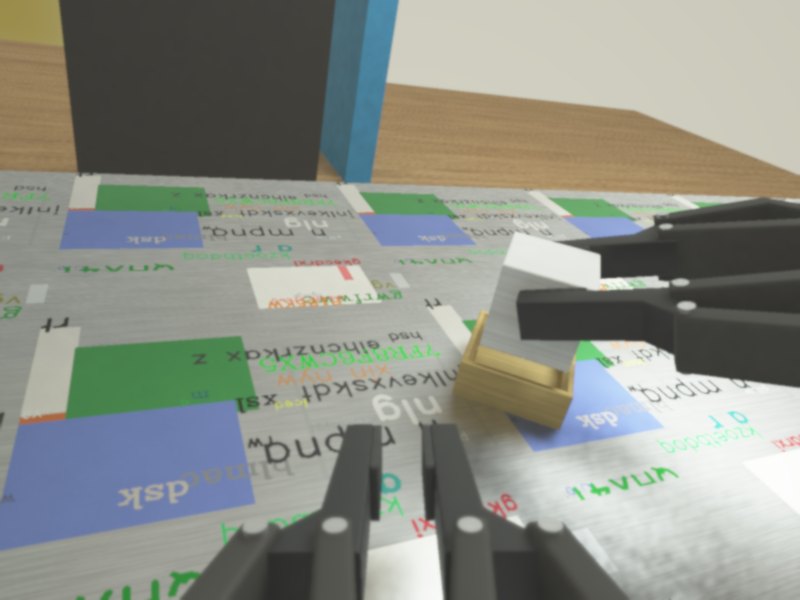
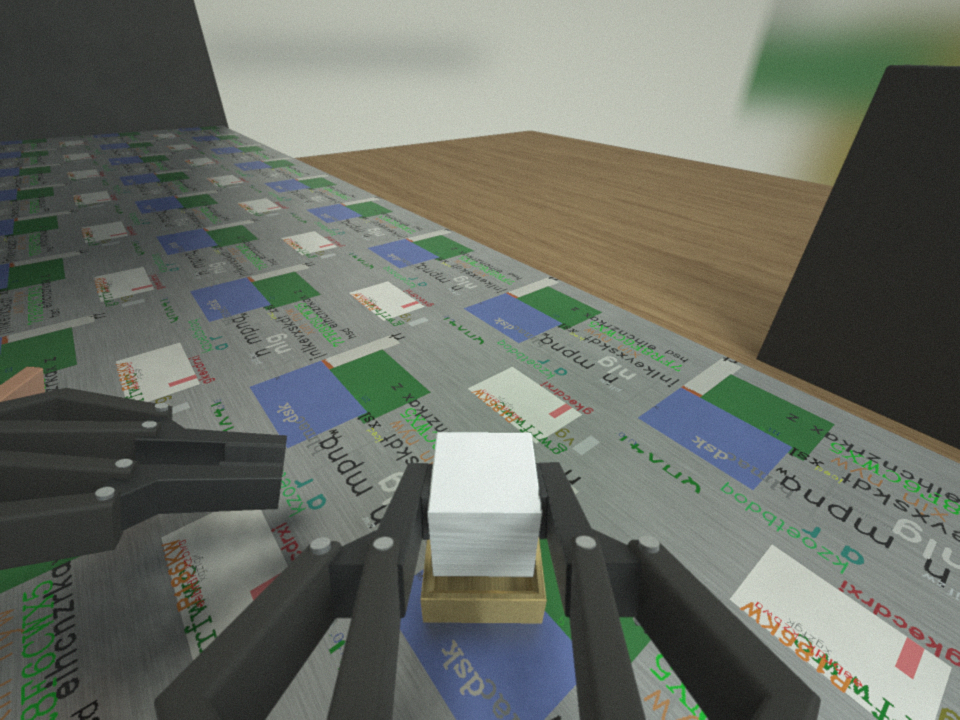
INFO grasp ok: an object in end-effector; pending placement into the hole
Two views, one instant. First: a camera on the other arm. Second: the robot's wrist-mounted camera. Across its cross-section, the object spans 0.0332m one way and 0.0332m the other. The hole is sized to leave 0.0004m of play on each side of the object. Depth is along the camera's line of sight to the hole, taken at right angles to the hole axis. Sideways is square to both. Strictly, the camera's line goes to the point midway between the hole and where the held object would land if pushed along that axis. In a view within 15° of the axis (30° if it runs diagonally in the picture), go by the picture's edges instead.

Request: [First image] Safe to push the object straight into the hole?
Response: Yes. It's lined up and straight, so guide it straight in.
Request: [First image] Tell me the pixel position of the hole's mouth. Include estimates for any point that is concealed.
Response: (522, 349)
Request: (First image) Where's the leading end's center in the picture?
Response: (527, 336)
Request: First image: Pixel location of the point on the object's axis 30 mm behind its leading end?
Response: (550, 270)
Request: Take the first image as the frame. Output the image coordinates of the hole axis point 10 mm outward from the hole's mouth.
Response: (529, 328)
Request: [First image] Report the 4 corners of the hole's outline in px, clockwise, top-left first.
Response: (488, 316), (567, 341), (562, 387), (473, 358)
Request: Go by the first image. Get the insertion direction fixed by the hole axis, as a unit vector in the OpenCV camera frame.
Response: [-0.17, 0.85, 0.49]
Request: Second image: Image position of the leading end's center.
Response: (483, 533)
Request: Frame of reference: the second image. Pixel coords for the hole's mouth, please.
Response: (483, 542)
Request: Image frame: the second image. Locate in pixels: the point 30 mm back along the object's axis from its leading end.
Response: (484, 477)
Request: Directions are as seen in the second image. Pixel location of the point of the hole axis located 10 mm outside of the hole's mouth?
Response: (483, 526)
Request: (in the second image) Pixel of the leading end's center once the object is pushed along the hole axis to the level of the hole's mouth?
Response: (482, 543)
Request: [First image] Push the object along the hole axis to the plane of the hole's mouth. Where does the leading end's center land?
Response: (523, 349)
